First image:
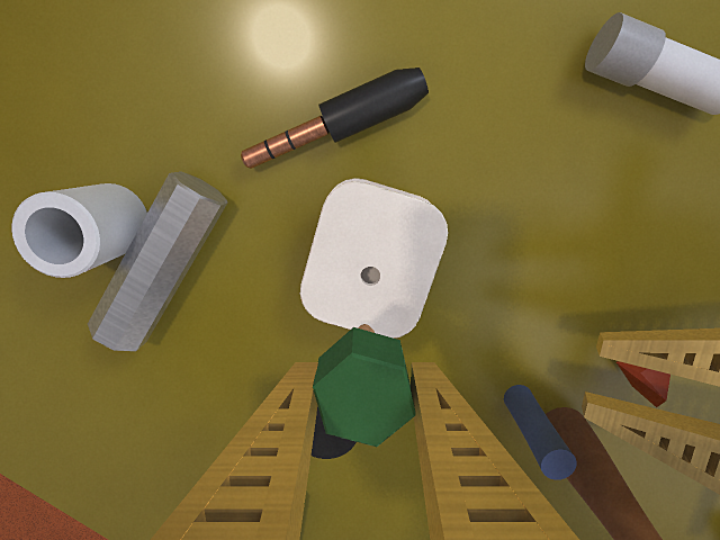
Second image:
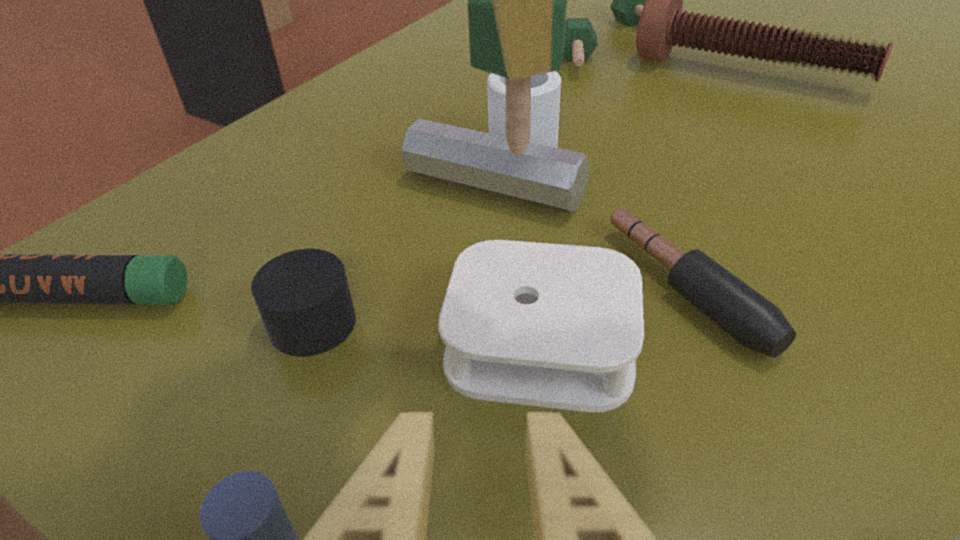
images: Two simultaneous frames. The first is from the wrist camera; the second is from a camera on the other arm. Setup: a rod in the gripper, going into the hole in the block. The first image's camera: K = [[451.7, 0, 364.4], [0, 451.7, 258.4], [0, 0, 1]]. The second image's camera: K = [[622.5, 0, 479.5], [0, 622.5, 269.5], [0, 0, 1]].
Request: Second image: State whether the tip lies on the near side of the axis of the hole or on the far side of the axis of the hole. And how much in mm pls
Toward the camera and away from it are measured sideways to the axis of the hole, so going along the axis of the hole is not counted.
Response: 1.4 mm to the far side
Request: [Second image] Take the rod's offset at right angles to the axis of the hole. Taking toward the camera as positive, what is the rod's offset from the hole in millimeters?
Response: -1.4 mm
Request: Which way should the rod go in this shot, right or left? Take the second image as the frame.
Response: It should go right.
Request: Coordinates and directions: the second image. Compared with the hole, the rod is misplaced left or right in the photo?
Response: Left
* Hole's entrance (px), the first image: x=370, y=276
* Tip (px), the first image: x=364, y=330
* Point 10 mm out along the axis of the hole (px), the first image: x=370, y=285
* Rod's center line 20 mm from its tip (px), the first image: x=364, y=370
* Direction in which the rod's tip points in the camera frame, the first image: [0.00, -0.24, 0.97]
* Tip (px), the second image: x=517, y=150
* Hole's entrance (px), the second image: x=526, y=295
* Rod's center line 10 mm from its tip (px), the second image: x=518, y=105
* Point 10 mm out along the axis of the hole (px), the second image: x=526, y=264
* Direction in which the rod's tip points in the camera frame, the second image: [0.04, 0.74, 0.67]
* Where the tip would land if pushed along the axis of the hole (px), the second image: x=517, y=291
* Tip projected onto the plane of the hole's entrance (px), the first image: x=364, y=281
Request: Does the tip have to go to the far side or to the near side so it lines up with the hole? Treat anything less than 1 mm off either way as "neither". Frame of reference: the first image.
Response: Near side
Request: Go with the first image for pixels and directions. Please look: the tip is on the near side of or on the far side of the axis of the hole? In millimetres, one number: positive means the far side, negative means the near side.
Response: 1.9
